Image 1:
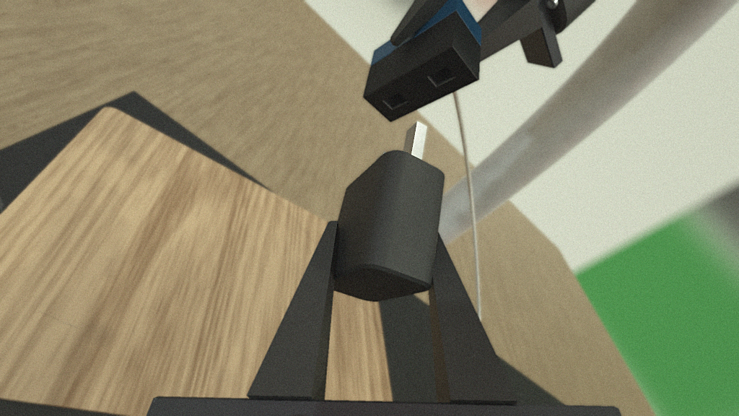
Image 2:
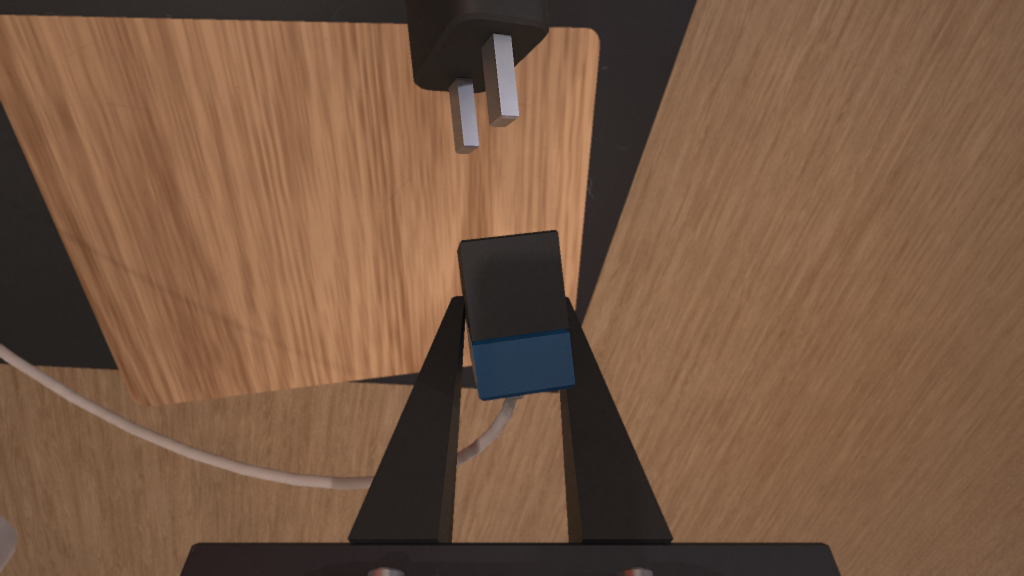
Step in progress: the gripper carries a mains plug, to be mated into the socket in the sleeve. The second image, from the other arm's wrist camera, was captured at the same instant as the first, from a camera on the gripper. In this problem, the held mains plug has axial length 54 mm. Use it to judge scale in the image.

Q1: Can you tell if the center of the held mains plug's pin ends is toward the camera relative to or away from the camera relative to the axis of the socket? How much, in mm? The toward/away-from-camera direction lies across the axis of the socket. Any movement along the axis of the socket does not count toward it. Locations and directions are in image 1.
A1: Away, 3.0 mm
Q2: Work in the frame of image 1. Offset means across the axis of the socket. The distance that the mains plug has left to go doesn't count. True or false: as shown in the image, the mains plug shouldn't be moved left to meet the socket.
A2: True
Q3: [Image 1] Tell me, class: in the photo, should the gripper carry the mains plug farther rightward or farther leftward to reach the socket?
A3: It should carry it farther rightward.
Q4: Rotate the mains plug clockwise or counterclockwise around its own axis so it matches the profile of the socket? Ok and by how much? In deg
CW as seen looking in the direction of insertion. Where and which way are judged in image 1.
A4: Clockwise, 19°
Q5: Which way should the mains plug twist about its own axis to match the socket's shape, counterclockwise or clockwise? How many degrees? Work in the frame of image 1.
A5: Clockwise, 19°
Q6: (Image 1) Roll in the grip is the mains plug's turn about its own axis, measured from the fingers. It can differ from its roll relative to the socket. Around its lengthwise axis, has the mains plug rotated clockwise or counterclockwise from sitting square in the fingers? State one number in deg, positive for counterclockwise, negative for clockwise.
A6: -30
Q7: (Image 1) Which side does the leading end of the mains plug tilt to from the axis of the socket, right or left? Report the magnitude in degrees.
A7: Right, 2°
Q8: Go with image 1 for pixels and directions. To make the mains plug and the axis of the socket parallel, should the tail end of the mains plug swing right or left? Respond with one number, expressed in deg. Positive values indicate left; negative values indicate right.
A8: -2
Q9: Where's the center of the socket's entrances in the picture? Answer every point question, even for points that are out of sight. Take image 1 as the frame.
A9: [417, 89]
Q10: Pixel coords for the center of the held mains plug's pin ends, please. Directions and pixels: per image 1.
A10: [399, 142]
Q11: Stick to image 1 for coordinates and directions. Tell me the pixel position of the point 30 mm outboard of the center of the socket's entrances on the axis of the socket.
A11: [407, 152]
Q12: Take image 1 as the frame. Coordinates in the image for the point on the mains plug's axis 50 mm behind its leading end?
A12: [373, 274]
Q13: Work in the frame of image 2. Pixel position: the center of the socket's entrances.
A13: [498, 241]
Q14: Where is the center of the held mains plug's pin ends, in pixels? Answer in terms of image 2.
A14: [484, 138]
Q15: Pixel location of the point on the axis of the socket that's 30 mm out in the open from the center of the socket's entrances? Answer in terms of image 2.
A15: [481, 104]
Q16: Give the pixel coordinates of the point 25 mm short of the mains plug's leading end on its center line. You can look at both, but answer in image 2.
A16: [472, 27]
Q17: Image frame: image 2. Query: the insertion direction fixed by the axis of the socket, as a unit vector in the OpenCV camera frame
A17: [0.12, 0.99, 0.06]
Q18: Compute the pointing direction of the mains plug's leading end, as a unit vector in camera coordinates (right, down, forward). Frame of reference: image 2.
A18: [0.10, 0.99, 0.04]
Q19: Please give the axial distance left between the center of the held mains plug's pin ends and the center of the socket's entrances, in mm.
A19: 23.9 mm
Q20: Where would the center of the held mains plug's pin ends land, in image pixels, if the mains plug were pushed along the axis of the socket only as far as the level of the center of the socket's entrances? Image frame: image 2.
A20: [496, 242]
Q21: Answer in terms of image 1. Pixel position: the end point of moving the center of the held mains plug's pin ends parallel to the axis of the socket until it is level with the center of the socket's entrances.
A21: [407, 94]
